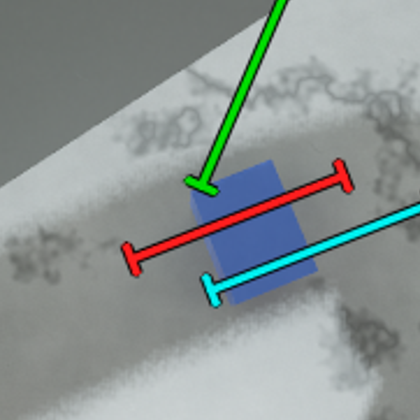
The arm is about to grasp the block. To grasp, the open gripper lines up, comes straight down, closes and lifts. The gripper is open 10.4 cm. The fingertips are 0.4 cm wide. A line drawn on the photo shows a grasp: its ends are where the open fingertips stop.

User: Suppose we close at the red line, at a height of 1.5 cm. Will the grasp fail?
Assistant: No.
